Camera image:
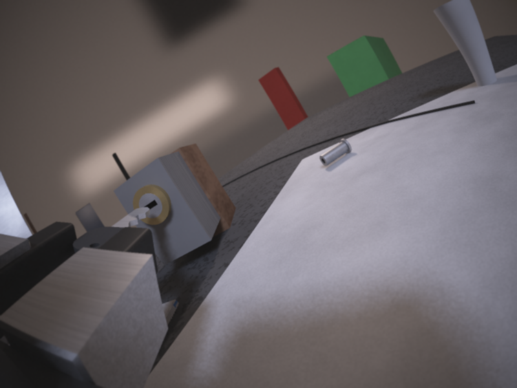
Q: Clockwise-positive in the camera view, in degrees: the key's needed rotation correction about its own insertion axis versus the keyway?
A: -31°
